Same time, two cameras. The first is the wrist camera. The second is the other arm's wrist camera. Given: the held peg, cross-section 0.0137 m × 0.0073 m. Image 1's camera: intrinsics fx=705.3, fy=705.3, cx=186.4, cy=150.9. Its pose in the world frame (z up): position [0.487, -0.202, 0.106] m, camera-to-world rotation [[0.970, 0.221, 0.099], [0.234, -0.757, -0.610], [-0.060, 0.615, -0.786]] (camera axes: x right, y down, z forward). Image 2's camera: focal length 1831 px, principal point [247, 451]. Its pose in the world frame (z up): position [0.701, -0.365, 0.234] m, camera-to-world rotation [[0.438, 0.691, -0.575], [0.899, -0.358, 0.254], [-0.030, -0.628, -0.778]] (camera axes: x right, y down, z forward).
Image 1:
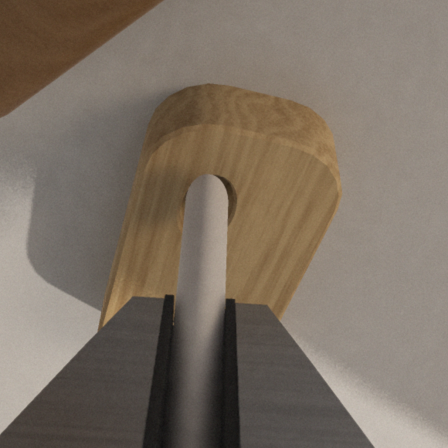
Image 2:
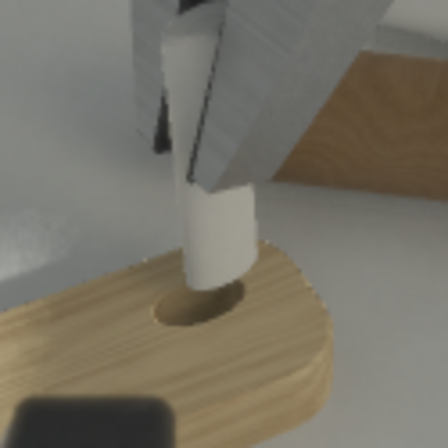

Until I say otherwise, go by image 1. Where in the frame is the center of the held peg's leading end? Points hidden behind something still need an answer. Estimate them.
[206, 200]

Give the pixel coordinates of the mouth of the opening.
[206, 209]

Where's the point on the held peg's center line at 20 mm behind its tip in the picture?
[200, 292]

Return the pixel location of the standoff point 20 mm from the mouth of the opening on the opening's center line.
[201, 296]

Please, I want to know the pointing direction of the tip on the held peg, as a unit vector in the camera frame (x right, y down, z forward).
[0.07, -0.63, 0.77]

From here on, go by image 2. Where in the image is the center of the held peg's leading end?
[222, 271]

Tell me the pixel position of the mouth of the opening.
[198, 300]

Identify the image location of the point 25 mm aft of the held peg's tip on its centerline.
[212, 158]

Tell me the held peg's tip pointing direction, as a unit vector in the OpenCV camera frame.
[0.05, 0.62, 0.78]

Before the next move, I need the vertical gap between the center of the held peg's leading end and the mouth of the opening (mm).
3.4 mm

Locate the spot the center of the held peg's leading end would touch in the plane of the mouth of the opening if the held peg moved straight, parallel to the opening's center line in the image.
[223, 285]

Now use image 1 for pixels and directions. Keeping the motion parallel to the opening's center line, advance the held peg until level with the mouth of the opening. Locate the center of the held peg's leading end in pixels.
[207, 187]

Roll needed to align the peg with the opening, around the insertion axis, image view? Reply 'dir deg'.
cw 12

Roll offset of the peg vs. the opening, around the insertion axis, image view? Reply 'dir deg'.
ccw 12

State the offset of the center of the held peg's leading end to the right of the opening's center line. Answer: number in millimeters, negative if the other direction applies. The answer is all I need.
0.0

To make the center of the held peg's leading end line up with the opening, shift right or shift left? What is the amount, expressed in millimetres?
0.0 mm

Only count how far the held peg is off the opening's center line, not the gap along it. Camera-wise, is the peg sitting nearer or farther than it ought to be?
nearer

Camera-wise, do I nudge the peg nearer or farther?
farther

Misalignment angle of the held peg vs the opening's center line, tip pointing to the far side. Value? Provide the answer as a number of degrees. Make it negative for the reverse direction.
-1

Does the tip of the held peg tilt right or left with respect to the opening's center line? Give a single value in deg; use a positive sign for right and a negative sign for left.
0
